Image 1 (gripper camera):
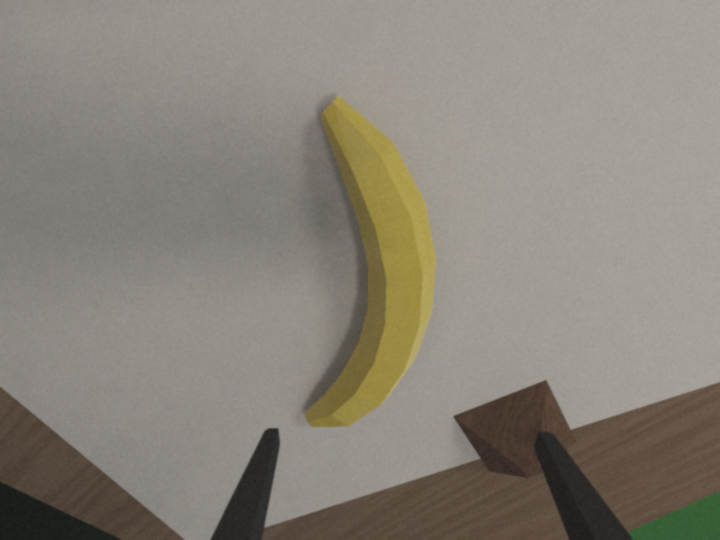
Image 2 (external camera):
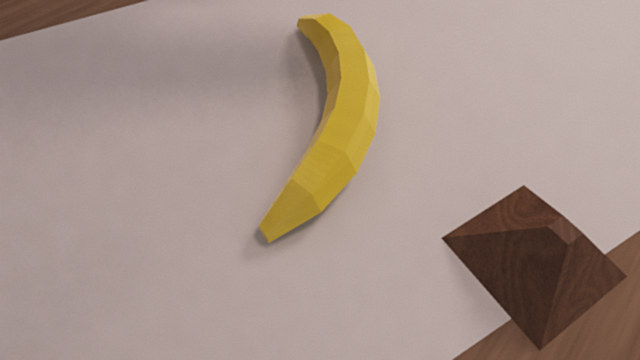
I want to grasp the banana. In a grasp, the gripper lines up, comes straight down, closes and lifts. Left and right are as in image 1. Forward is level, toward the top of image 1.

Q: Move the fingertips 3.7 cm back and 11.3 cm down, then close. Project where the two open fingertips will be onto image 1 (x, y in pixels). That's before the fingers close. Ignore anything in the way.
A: (326, 302) and (437, 304)

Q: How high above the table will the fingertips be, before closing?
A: 0.4 cm

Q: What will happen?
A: It's held firmly, and lifts cleanly.

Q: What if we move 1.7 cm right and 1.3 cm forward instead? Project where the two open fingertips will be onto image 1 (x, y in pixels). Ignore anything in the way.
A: (358, 391) and (633, 395)

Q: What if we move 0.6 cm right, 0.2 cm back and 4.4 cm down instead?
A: (324, 326) and (502, 328)

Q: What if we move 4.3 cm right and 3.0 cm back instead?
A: (460, 520) and (684, 523)

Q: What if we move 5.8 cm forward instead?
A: (245, 169) and (610, 173)

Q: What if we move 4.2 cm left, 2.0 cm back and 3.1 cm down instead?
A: (167, 397) and (348, 399)

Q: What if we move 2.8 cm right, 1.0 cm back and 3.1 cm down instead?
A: (397, 375) and (587, 377)
